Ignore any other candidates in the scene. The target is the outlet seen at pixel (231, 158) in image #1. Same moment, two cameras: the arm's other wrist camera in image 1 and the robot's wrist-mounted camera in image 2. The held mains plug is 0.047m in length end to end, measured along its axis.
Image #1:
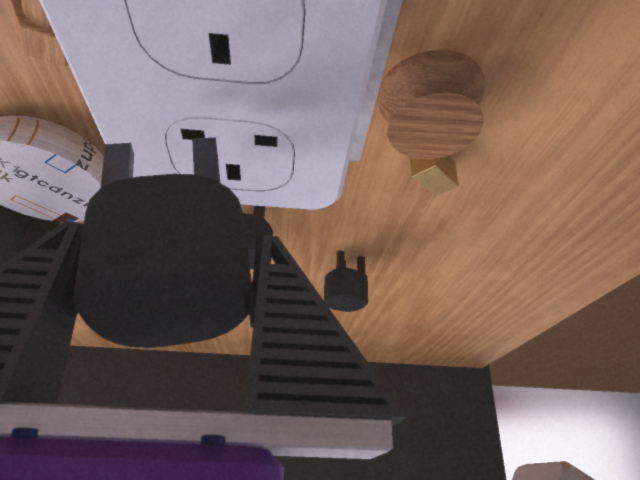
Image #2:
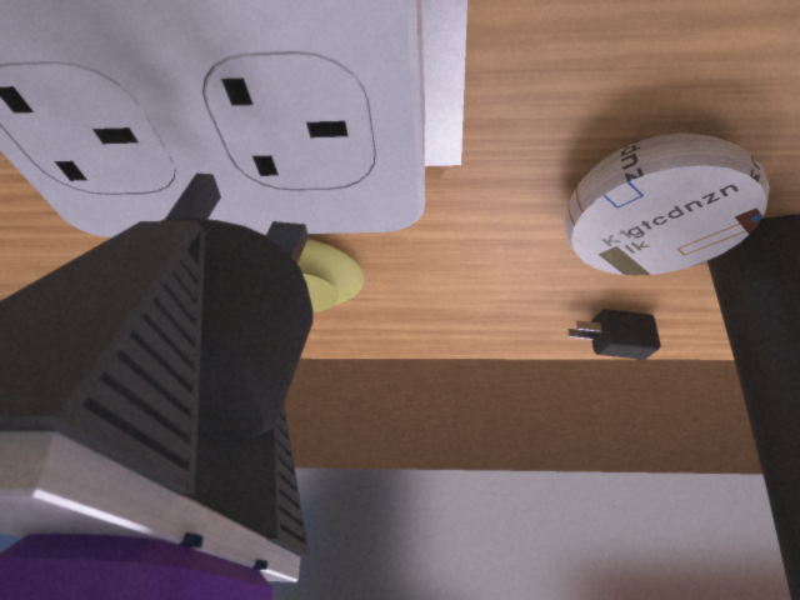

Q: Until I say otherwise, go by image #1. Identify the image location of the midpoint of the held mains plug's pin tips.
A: [169, 170]
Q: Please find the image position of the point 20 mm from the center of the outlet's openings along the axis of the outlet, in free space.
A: [224, 209]
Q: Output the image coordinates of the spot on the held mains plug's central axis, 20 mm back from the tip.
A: [169, 224]
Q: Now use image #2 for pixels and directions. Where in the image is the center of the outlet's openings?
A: [294, 130]
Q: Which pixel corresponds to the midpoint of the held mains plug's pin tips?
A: [261, 225]
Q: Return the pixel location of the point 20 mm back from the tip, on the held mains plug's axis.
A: [229, 286]
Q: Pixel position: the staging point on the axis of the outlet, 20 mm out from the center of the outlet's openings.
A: [283, 200]
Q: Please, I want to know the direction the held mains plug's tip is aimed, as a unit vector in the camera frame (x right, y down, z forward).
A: [0.18, -0.74, 0.65]
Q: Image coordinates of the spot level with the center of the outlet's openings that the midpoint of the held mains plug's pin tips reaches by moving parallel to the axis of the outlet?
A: [269, 178]
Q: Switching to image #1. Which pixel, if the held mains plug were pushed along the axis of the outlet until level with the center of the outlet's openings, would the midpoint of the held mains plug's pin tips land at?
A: [178, 133]
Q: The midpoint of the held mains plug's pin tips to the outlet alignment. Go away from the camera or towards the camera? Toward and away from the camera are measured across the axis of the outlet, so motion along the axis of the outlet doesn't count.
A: away
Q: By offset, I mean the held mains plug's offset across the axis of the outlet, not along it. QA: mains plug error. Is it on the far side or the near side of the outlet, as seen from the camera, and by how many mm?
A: Near side, 5.9 mm
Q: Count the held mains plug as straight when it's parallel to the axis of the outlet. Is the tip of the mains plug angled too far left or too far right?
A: Too far left
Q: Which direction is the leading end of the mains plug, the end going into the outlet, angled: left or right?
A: left
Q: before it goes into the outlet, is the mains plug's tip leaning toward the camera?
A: no
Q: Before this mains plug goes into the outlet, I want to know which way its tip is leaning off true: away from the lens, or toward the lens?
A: Away from the lens
